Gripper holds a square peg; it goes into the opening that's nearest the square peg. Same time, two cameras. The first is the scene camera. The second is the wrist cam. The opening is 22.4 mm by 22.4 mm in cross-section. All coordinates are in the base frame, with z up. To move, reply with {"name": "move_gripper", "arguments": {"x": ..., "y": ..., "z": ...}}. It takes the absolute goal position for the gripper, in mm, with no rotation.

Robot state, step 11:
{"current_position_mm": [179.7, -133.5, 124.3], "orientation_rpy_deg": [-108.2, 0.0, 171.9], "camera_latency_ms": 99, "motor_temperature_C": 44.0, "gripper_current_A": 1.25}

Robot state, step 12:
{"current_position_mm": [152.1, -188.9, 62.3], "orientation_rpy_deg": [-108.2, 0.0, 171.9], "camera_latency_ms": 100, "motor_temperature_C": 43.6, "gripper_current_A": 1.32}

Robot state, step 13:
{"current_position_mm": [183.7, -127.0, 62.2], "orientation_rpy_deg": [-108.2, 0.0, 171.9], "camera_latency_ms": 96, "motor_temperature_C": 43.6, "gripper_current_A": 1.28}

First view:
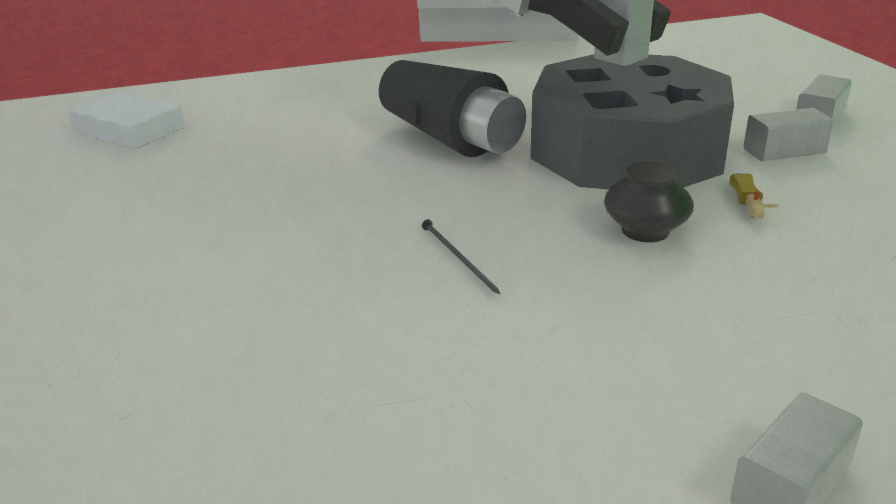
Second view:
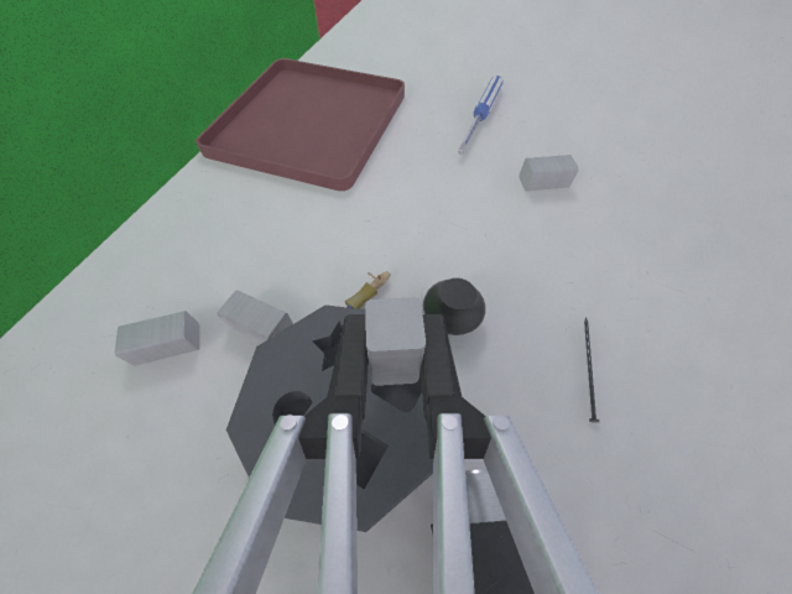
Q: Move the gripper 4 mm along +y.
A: {"name": "move_gripper", "arguments": {"x": 183.7, "y": -123.0, "z": 62.2}}
